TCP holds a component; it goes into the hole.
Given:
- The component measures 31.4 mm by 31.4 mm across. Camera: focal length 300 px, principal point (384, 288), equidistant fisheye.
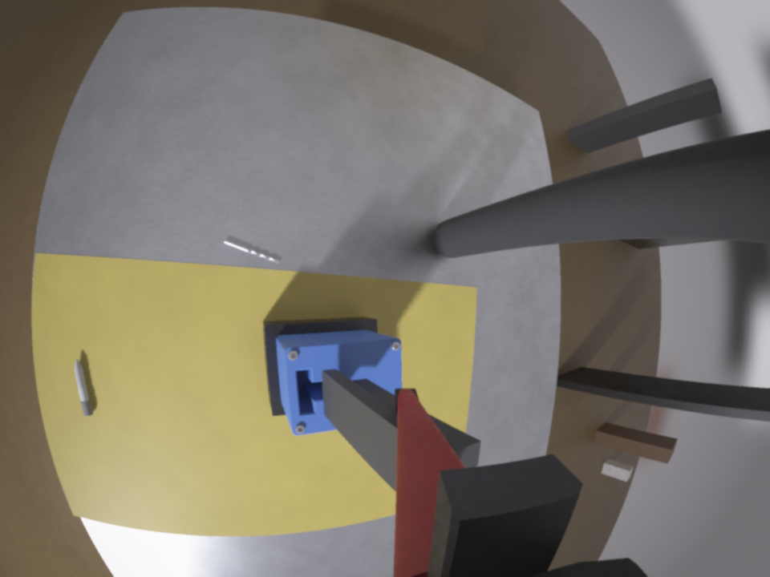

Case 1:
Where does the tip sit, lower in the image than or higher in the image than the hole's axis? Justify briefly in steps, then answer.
Tip at (345, 390), hole at (321, 390)
Gap along the axis ≈ 13.1 mm
Pushed straight in, it lands at (339, 384)
Its miss has a component of 4.3 px up in the image
Scale that way ≈ 1.34 px/mm
Offset = 4.3 / 1.34 = 3.2 mm
So: higher
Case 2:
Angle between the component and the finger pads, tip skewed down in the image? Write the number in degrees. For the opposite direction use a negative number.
0
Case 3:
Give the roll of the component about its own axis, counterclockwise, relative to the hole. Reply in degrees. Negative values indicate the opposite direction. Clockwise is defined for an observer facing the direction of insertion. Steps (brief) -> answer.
Across its tip, its midline runs from (344, 367) to (345, 411)
Matched to the hole, that would run from (344, 367) to (346, 411)
So it's rolled about 1° clockwise
So: -1
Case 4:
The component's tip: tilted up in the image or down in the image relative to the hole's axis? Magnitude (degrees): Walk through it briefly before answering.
Tip at (345, 390)
50 mm back along its center line: (380, 417)
If it were straight, that would be at (375, 416)
The difference has a component of 2.3 px down in the image
At about 1.71 px/mm, that's 2.3 / 1.71 = 1.3 mm
Its rear end leans asin(1.3 / 50) = 1° that way, so its tip points up in the image
So: 1° up
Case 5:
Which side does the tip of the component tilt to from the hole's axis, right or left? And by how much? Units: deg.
4° left
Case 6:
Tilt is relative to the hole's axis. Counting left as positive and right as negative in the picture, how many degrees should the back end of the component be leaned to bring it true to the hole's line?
4°
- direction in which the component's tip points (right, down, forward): [-0.49, 0.00, 0.87]
